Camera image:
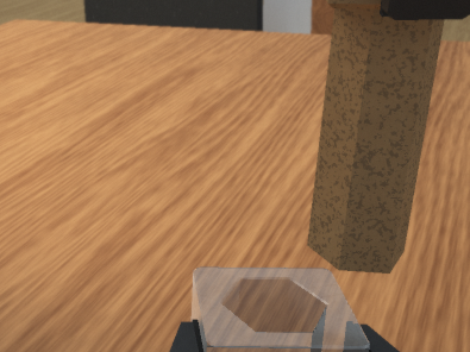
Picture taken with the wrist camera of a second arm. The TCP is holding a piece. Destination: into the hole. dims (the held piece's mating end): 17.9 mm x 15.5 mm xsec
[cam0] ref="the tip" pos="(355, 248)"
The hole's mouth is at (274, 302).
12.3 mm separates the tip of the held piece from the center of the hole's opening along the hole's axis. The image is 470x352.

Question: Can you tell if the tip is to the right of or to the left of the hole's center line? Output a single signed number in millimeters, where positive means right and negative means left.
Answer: 13.8
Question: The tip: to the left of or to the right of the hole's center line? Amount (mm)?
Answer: right, 13.8 mm
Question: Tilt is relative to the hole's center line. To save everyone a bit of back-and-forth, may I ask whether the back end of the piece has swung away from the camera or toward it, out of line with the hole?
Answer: Toward
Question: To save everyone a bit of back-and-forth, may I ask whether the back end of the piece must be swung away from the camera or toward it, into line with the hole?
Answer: Away
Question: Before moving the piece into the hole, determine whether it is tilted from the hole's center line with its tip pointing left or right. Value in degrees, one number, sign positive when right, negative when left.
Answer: -1
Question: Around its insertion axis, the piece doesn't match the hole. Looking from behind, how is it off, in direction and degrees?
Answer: Clockwise by 6°
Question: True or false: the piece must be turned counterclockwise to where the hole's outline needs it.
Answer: True
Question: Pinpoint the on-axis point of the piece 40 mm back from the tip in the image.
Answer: (384, 49)
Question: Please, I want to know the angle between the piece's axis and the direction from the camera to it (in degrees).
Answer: 59°
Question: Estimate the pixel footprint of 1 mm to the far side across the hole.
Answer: 2.9
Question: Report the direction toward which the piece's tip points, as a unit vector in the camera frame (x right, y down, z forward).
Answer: [0.01, 0.93, 0.36]
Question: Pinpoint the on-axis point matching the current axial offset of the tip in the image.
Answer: (278, 248)
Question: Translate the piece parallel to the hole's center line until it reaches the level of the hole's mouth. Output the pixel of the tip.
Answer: (348, 303)
